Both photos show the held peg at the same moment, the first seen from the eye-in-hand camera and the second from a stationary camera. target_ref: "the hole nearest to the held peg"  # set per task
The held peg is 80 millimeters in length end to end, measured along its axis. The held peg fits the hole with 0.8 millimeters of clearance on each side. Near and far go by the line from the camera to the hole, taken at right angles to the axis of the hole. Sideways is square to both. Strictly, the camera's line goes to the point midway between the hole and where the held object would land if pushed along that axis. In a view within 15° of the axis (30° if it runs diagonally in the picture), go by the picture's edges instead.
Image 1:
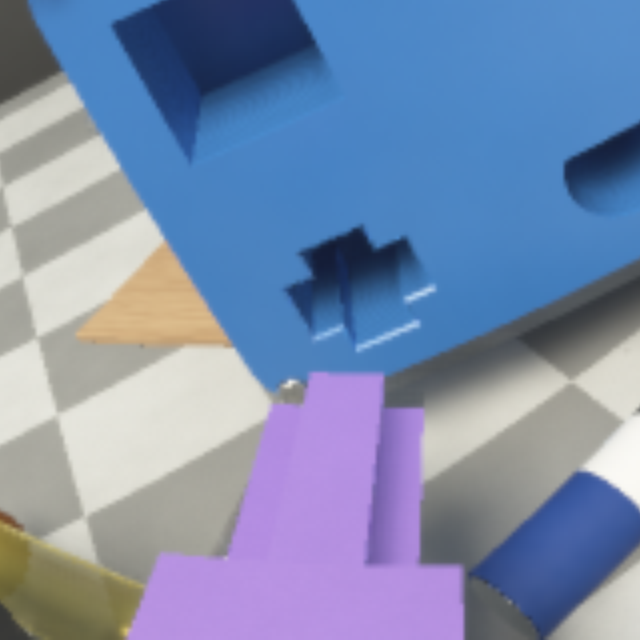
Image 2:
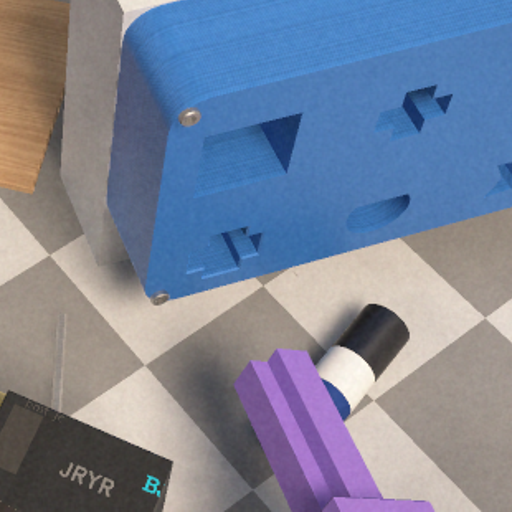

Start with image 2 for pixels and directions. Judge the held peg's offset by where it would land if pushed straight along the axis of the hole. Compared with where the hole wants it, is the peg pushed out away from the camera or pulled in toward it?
Pulled in
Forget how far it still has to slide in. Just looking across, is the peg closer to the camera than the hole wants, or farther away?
closer
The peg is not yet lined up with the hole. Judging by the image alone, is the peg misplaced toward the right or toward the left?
Toward the left
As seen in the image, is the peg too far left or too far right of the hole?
Too far left
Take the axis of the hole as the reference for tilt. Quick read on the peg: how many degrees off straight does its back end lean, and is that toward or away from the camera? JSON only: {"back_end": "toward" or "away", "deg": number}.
{"back_end": "toward", "deg": 11}
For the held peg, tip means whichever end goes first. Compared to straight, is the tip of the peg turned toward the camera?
No
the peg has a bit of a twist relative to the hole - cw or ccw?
cw
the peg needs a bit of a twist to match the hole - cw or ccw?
ccw
